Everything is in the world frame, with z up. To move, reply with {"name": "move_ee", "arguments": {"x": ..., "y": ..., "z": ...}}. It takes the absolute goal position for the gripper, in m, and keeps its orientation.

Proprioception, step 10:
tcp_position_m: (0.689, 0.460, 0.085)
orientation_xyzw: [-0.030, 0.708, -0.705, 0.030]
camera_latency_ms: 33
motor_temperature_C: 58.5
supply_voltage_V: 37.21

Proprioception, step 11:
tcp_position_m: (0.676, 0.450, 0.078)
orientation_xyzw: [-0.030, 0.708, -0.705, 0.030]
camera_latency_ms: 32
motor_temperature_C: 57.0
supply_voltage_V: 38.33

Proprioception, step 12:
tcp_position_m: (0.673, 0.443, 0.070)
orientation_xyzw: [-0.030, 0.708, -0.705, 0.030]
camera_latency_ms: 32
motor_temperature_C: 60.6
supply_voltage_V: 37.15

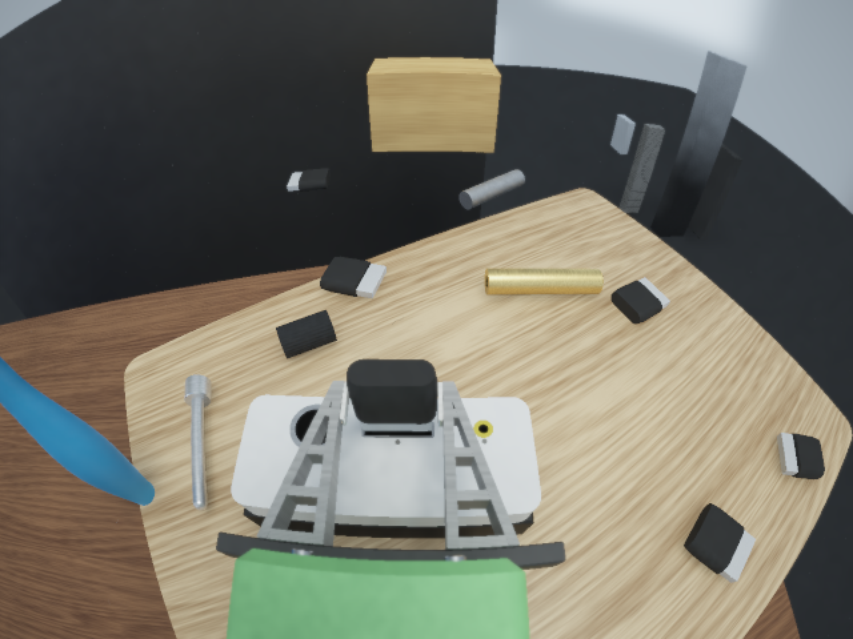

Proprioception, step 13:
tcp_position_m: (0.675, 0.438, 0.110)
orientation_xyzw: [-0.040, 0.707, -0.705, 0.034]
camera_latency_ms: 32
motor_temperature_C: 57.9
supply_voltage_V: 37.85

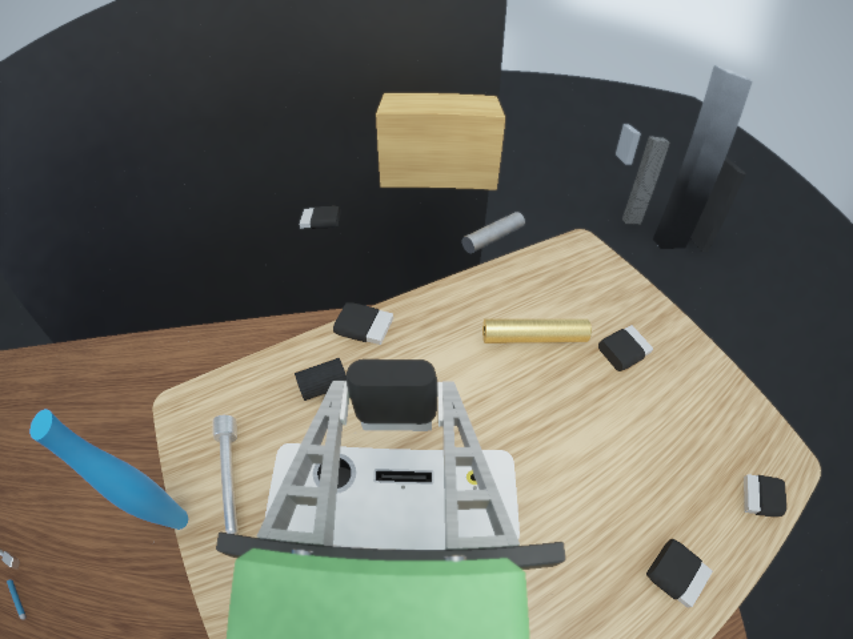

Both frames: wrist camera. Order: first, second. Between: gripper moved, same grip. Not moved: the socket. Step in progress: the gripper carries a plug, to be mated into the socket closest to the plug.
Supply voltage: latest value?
37.85 V
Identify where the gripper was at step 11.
(0.676, 0.450, 0.078)
